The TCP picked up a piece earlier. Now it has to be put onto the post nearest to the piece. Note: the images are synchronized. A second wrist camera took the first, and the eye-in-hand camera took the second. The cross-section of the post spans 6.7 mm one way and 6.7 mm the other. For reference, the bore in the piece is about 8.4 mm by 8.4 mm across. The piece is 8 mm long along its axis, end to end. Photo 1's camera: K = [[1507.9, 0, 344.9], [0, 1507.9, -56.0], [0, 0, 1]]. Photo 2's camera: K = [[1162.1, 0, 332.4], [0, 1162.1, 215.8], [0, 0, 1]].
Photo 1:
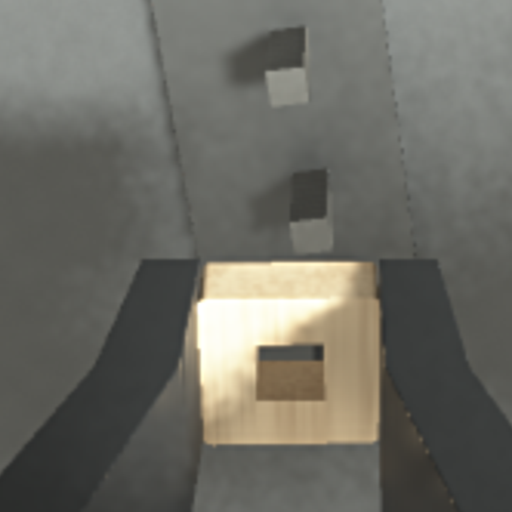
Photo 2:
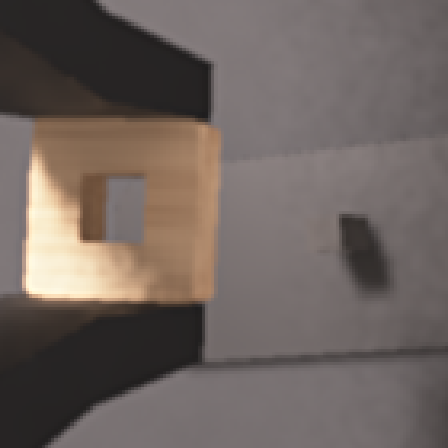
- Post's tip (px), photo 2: (323, 233)
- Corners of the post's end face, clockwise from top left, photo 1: (265, 71), (303, 67), (309, 102), (271, 107)
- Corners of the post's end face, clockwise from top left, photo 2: (305, 217), (338, 214), (341, 249), (308, 252)
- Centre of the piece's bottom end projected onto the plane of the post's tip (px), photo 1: (302, 87)
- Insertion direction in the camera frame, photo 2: [0.30, 0.02, 0.95]
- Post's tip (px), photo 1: (287, 87)
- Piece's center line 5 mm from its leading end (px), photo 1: (290, 358)
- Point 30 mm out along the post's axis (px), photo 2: (267, 233)
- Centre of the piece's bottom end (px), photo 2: (136, 210)
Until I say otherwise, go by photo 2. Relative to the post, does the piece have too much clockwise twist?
Yes.
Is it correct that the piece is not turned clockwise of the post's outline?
No
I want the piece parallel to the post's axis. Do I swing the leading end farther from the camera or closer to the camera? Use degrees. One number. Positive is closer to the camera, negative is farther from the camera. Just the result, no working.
4
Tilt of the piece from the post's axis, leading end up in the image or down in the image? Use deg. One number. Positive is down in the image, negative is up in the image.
1
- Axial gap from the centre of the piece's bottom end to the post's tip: 76.7 mm
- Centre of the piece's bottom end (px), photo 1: (290, 333)
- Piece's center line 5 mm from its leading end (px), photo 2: (120, 209)
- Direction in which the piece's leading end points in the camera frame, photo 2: [0.23, 0.03, 0.97]
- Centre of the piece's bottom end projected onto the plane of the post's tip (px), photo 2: (324, 219)
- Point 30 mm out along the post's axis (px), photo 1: (281, 165)
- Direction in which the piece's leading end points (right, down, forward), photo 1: [-0.02, -0.39, 0.92]
